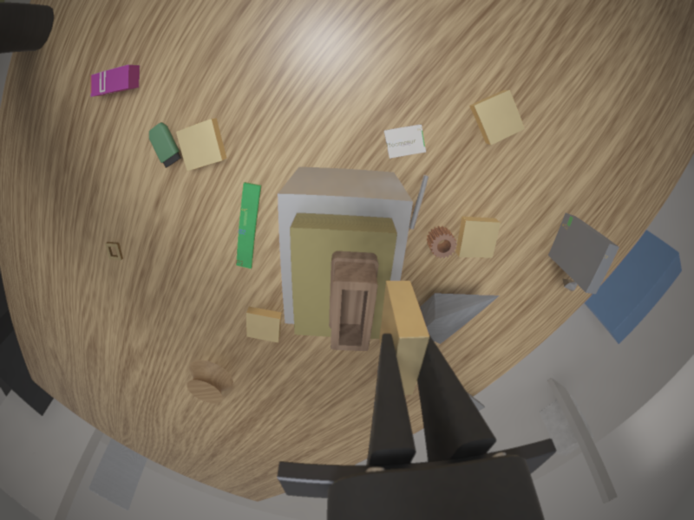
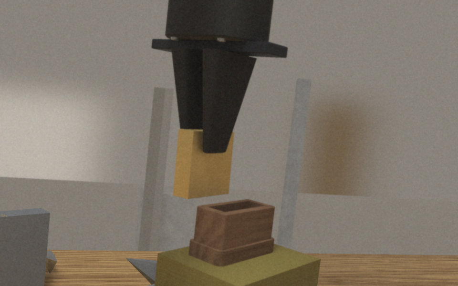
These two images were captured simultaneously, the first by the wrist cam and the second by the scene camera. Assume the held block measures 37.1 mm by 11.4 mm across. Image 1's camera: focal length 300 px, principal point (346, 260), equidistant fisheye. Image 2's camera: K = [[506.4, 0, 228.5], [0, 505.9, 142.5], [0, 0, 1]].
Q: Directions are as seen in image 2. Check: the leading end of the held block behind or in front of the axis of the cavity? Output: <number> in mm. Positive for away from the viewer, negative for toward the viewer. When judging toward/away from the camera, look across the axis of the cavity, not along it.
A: 5.6

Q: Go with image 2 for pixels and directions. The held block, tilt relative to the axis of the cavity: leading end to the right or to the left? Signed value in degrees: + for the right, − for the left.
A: 1.2
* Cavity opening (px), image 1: (352, 320)
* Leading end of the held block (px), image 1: (393, 311)
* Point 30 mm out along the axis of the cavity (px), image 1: (352, 363)
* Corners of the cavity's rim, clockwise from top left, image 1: (341, 289), (368, 290), (361, 346), (338, 345)
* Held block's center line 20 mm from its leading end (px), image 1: (400, 339)
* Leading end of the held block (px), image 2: (201, 194)
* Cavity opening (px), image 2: (237, 206)
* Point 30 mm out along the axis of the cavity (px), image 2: (243, 155)
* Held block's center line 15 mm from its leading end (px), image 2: (204, 169)
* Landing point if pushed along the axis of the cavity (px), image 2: (201, 200)
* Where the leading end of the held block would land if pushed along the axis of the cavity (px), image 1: (393, 307)
